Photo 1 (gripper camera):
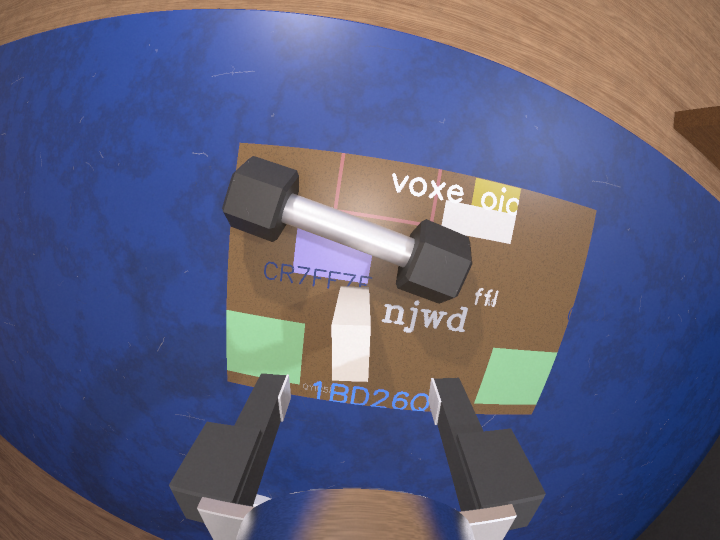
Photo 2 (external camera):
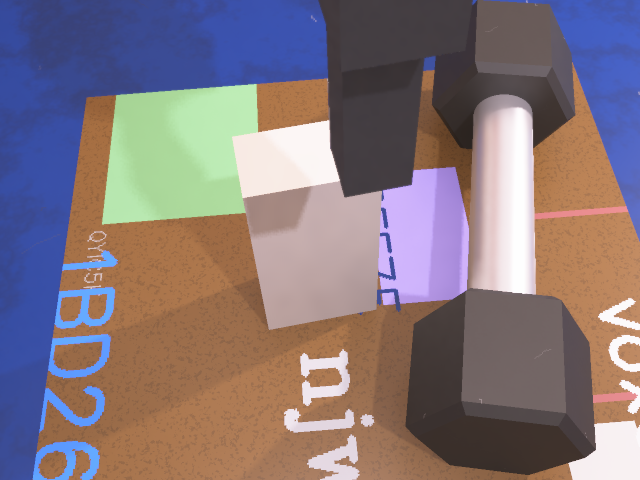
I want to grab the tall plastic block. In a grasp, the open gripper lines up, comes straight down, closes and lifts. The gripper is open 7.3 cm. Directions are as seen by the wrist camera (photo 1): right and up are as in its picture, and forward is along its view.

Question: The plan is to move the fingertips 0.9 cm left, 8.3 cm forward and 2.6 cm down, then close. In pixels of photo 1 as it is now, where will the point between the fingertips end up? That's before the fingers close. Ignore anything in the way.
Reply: (348, 383)

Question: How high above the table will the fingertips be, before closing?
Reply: 6.1 cm

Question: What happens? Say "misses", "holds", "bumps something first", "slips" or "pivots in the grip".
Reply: misses
